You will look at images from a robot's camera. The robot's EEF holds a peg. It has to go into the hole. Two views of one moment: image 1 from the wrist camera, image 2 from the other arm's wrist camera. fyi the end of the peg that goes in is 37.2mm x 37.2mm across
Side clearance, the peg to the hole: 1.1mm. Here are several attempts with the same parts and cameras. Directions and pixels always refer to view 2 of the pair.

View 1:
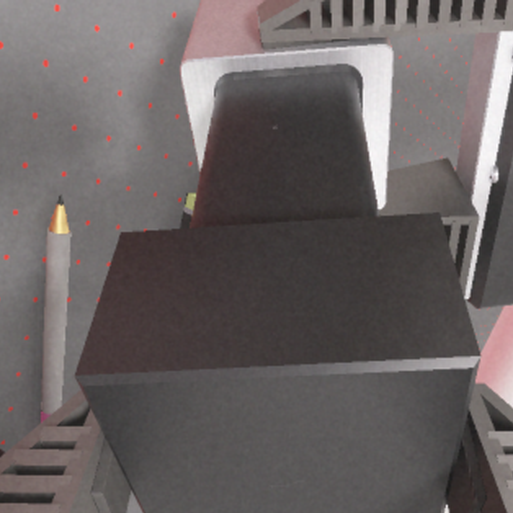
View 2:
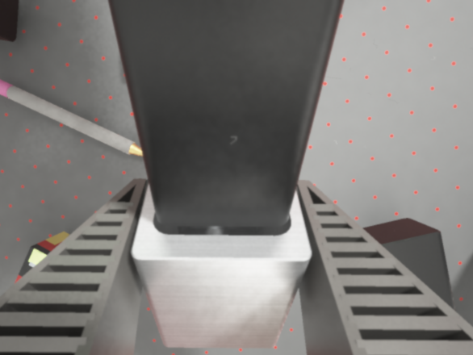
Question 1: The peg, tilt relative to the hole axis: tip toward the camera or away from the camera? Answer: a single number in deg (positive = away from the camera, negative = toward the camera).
0
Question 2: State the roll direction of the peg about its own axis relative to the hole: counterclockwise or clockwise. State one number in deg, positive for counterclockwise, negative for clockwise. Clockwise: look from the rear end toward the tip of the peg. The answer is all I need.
0
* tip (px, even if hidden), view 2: [222, 182]
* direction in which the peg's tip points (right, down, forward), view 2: [0.00, 0.71, 0.71]

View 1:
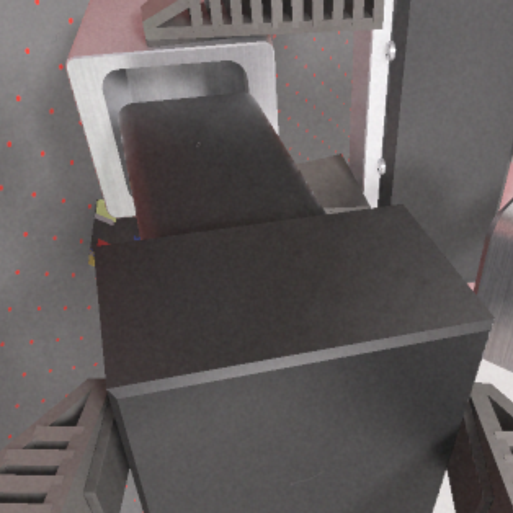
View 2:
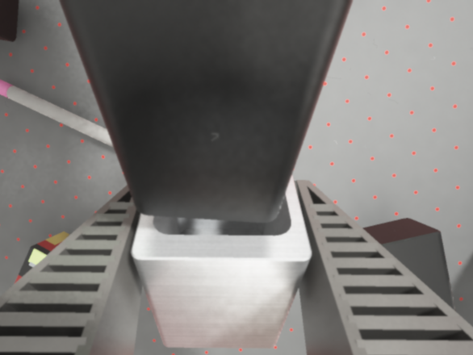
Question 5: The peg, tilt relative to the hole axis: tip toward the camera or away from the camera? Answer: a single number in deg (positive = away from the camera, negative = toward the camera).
+9
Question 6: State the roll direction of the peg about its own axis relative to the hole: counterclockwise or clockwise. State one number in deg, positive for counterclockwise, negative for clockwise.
-3
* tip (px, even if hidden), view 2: [210, 165]
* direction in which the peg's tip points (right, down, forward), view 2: [-0.02, 0.58, 0.81]

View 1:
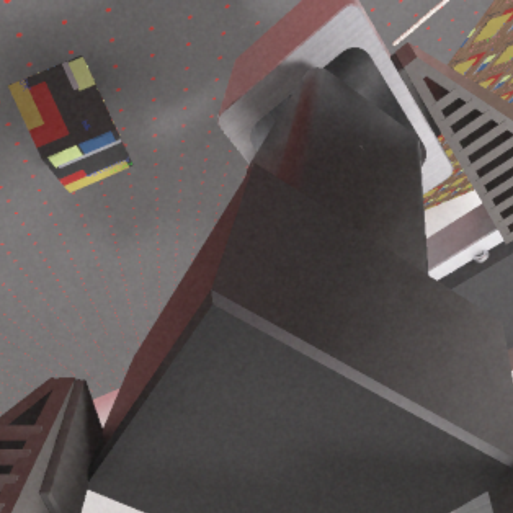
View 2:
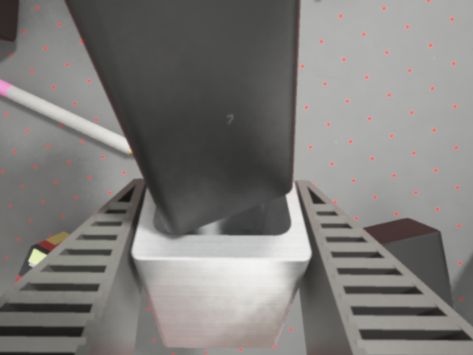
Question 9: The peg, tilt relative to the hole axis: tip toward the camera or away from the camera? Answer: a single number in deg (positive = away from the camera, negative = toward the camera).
+1
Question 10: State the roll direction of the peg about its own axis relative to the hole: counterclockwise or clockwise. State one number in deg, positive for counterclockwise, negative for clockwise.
+20
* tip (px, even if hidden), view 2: [213, 174]
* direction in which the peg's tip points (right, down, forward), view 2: [0.15, 0.69, 0.71]

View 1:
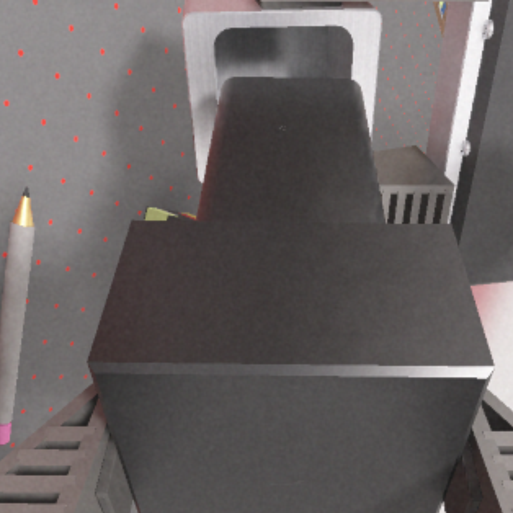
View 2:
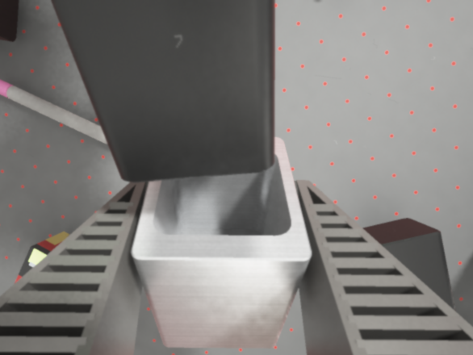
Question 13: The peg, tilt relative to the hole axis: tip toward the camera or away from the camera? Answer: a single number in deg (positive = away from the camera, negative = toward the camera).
-6
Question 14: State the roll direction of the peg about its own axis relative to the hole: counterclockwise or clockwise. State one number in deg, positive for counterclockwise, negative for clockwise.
0
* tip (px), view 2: [200, 140]
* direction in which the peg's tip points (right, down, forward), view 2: [0.11, 0.77, 0.62]

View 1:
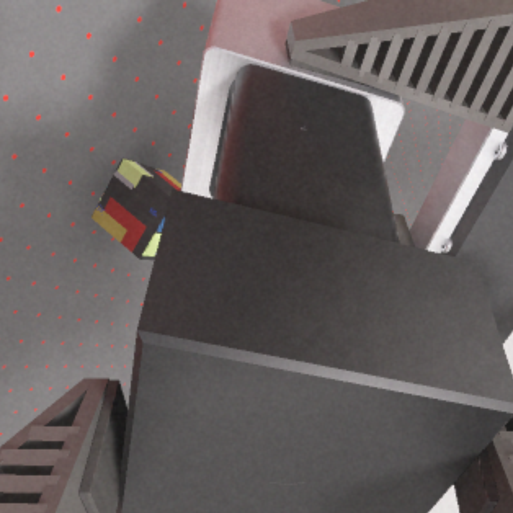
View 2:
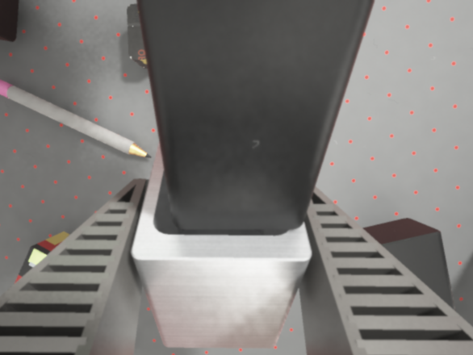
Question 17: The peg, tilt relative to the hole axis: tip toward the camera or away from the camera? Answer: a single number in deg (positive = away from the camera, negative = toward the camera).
0
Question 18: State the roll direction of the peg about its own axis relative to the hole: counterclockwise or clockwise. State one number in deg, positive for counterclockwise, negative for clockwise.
+1
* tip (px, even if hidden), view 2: [235, 185]
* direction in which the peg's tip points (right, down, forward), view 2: [-0.01, 0.71, 0.71]
